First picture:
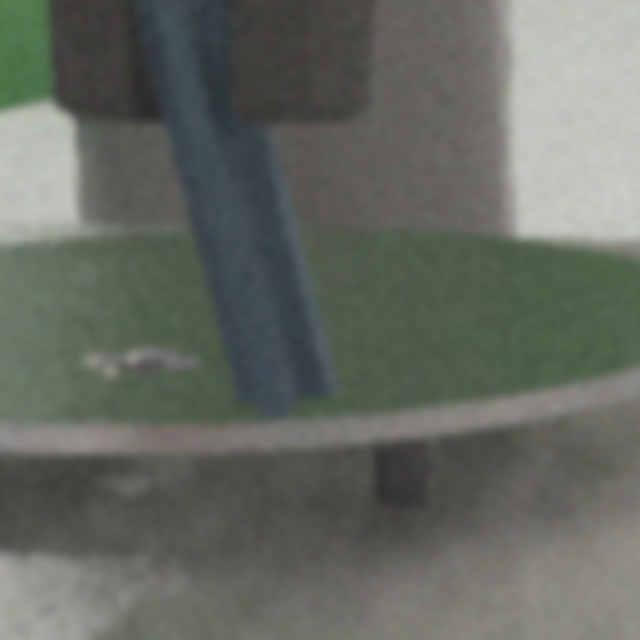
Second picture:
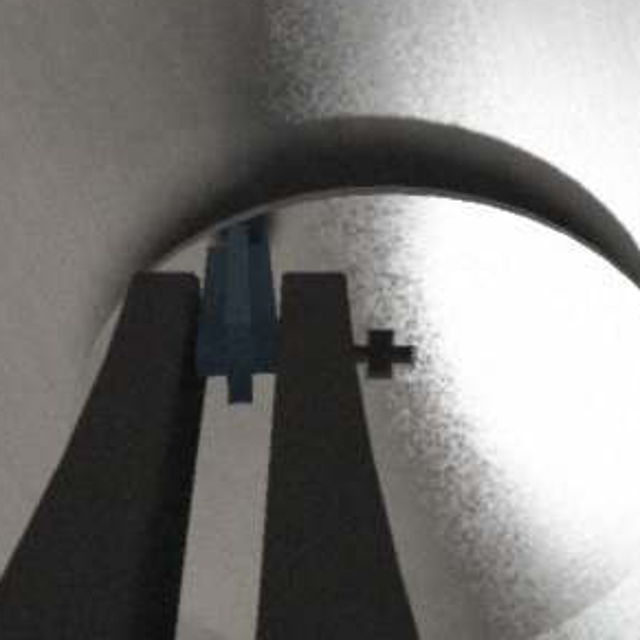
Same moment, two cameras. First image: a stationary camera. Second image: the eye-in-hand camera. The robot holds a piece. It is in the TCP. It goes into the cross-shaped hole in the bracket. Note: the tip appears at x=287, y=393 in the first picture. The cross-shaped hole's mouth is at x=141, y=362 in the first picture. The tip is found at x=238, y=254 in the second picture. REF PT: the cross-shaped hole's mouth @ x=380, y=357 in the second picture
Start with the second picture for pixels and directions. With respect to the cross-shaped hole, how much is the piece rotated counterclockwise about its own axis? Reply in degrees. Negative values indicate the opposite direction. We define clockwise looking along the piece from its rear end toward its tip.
0.8
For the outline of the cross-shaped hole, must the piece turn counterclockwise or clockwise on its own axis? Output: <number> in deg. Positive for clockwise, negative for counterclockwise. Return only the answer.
0.8
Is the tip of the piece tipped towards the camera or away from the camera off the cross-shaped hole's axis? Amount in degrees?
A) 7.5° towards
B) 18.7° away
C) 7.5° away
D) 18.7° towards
B
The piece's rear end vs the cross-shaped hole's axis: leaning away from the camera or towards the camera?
Towards
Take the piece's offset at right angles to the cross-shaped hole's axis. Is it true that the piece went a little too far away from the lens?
No
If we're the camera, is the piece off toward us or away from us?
toward us
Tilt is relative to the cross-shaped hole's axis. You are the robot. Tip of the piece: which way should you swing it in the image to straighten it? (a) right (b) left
a
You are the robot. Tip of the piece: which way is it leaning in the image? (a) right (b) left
b
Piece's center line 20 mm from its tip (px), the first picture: x=234, y=187
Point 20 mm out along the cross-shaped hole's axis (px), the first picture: x=133, y=141
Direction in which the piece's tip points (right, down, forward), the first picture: [0.24, 0.93, 0.29]
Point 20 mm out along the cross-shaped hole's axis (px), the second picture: x=385, y=458
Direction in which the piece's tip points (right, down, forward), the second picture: [-0.10, -0.14, 0.99]
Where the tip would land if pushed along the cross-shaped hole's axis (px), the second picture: x=239, y=247
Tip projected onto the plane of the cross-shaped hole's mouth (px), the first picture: x=288, y=412
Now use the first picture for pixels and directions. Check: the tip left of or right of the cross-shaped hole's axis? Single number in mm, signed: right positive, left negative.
12.8
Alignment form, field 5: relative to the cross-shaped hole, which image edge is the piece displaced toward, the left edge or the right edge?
Right edge
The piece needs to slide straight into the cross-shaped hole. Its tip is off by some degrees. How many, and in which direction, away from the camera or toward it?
15.7 degrees, away from the camera.
